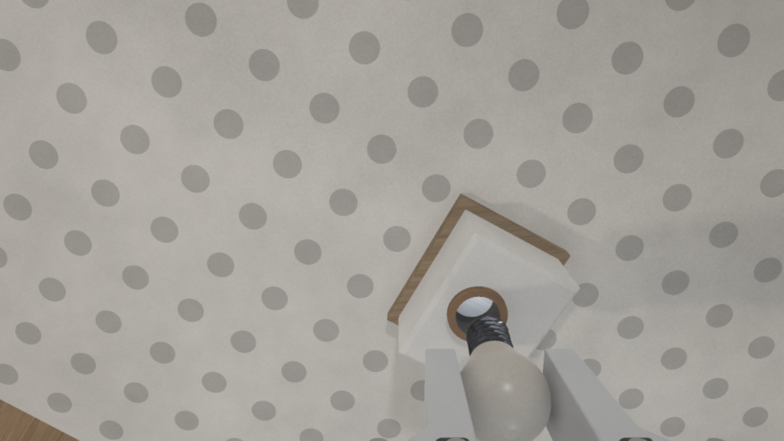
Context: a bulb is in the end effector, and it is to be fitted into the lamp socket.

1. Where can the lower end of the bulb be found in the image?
[486, 331]
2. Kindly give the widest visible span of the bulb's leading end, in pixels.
42 px
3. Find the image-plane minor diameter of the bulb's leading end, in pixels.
34 px
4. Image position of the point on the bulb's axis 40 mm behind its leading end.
[508, 426]
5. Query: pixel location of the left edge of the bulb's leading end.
[466, 336]
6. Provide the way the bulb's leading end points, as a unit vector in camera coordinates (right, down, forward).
[0.03, -0.42, 0.91]
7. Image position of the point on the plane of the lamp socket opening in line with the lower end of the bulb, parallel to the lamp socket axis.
[481, 314]
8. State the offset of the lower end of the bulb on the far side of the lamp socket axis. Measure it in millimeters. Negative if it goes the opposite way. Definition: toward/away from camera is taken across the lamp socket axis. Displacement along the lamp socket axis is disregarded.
-0.4
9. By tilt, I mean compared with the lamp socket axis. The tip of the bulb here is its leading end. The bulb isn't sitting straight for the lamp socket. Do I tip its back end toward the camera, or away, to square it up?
Toward
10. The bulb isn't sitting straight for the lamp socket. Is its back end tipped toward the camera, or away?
Away
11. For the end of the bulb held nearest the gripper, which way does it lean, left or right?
left
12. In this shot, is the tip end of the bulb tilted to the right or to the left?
It's tilted to the right.
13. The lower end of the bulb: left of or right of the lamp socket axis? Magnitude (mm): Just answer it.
right, 1.4 mm
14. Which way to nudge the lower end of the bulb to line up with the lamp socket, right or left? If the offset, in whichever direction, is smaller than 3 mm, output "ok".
ok
